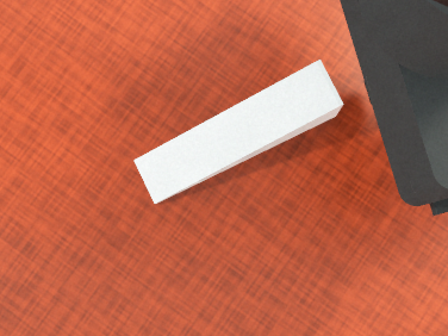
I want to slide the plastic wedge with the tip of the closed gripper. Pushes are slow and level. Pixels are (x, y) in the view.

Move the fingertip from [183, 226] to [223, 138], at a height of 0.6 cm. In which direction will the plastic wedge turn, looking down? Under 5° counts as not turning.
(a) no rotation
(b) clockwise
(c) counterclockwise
b
